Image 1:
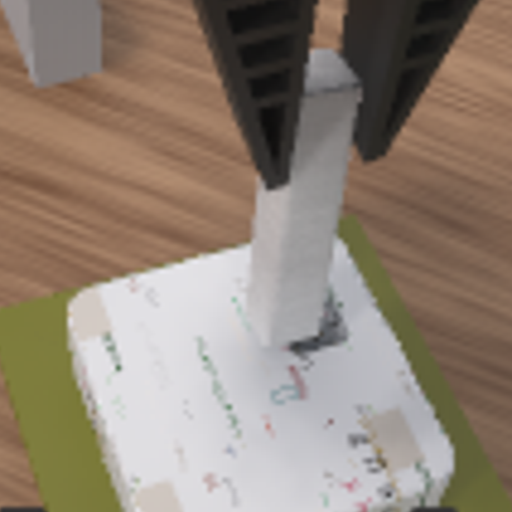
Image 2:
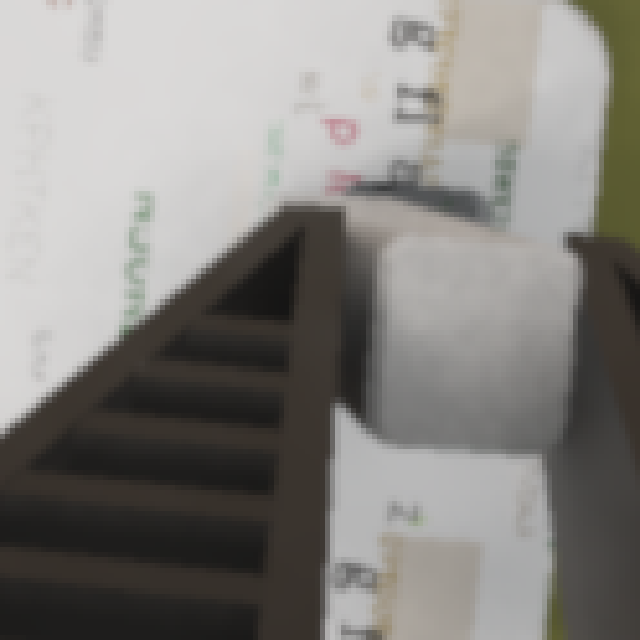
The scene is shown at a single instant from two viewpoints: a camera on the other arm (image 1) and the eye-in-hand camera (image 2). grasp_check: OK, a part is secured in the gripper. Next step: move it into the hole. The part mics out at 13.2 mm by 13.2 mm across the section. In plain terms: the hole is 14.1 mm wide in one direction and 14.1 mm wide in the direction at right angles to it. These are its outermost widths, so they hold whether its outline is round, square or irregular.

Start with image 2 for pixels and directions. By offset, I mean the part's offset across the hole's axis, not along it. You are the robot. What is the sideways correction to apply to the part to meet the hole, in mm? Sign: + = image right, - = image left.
+7.4 mm

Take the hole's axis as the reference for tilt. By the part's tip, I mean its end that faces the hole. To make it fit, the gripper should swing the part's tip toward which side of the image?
Right

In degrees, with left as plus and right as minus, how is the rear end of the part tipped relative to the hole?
-5°

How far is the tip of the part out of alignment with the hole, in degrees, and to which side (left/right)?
5 degrees, left

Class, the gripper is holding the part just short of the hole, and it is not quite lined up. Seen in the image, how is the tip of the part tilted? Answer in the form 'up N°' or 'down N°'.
down 7°

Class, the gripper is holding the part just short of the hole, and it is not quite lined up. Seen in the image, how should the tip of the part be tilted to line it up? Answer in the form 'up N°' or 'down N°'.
up 7°

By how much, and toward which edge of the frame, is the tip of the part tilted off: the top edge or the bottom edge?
7° toward the bottom edge
